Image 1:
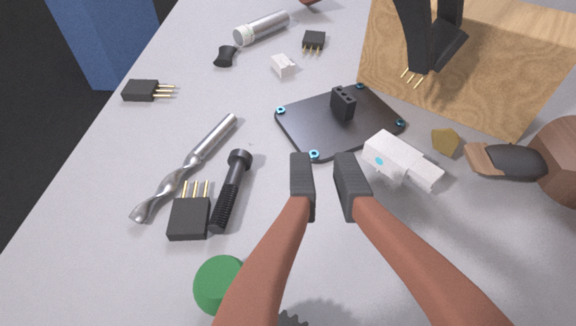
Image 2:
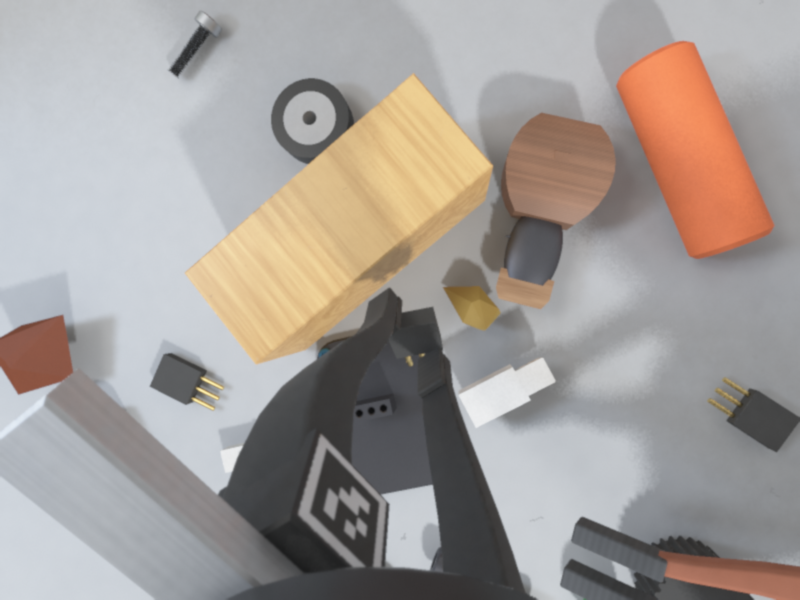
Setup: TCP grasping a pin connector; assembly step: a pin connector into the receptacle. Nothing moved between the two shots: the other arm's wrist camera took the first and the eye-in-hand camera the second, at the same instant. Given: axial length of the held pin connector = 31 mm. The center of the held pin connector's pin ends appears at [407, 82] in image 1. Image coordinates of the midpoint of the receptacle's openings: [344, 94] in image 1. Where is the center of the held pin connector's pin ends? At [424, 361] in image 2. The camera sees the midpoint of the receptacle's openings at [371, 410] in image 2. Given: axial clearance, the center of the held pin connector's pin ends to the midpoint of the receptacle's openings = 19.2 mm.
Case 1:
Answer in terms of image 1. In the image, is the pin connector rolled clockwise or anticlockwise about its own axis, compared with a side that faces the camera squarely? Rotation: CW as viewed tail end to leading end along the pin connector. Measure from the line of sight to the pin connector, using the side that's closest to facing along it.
clockwise
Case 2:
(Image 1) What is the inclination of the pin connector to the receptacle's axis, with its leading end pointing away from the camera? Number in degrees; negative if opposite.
-23
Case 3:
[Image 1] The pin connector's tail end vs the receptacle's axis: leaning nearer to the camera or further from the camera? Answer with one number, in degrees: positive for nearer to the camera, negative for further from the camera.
-23
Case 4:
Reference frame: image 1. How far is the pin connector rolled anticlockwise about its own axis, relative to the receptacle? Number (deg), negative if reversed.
-2
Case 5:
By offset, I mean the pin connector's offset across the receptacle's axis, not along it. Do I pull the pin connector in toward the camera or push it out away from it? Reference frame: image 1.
Push it out away from the camera, 7.7 mm.
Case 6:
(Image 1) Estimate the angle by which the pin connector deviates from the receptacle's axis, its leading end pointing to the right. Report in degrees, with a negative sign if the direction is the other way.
-24
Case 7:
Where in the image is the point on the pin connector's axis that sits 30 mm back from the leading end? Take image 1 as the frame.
[452, 27]
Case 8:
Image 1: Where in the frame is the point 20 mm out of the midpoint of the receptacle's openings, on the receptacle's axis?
[349, 62]
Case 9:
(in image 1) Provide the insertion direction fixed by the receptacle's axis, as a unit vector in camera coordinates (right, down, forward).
[-0.01, 0.66, 0.75]
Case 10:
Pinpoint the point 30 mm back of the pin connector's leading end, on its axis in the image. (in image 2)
[409, 319]
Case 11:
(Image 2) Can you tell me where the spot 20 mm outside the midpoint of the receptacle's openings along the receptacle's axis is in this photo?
[362, 421]
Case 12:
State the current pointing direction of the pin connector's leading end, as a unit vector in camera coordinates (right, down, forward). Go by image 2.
[0.19, 0.54, 0.82]
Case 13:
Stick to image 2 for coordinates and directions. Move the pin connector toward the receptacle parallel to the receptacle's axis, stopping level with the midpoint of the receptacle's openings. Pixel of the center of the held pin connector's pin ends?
[427, 356]
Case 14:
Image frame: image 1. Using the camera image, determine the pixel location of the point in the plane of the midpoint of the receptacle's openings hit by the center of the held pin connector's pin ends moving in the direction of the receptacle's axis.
[397, 113]
